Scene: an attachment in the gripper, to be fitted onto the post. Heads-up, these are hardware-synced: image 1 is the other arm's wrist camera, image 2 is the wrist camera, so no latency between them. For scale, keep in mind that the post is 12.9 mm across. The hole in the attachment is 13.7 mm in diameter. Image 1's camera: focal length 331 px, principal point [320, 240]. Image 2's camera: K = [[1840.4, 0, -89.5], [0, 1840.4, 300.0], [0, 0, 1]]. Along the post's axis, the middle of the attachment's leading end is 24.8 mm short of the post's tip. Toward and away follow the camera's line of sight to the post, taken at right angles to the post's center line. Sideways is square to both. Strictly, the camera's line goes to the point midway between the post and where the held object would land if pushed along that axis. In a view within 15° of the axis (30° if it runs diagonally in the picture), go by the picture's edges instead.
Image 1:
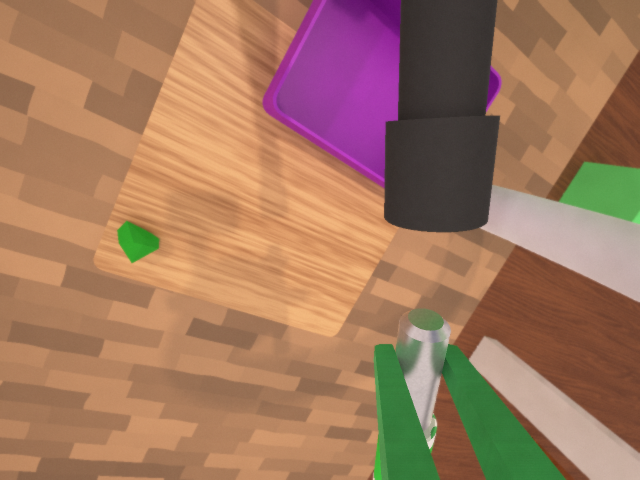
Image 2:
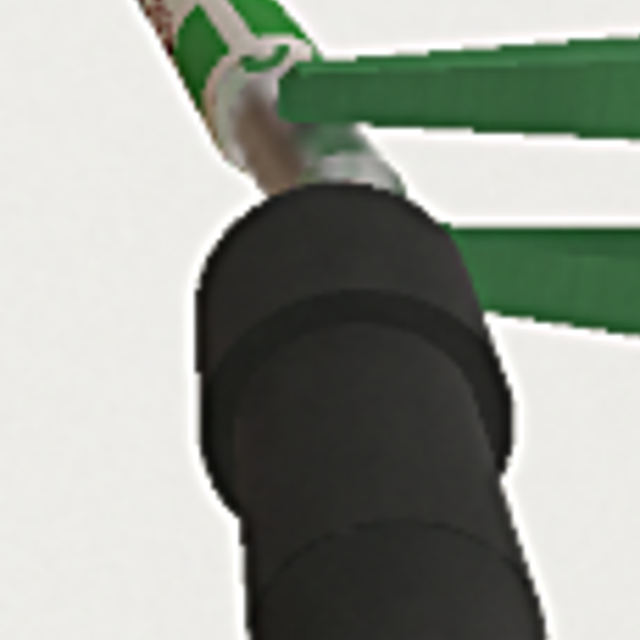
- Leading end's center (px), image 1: [433, 218]
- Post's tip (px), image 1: [425, 318]
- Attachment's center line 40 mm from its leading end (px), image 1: [445, 30]
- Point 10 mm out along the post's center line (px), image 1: [431, 286]
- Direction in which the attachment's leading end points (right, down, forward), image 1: [0.05, 0.95, 0.31]
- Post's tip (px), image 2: [349, 219]
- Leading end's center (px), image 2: [331, 306]
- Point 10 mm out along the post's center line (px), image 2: [373, 254]
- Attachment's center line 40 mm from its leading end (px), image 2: [377, 551]
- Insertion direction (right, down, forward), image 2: [0.00, -0.37, 0.93]
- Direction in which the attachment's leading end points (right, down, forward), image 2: [0.13, -0.41, 0.90]
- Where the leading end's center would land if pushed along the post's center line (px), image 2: [277, 213]
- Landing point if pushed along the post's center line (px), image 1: [420, 301]
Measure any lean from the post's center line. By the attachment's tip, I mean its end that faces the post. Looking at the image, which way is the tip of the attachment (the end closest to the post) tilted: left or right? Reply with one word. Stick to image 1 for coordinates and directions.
right
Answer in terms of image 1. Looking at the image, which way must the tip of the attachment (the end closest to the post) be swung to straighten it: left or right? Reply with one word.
left
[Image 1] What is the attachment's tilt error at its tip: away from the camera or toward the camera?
The tip is off by 6° toward the camera.
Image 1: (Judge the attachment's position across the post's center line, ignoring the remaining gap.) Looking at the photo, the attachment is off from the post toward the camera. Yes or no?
No
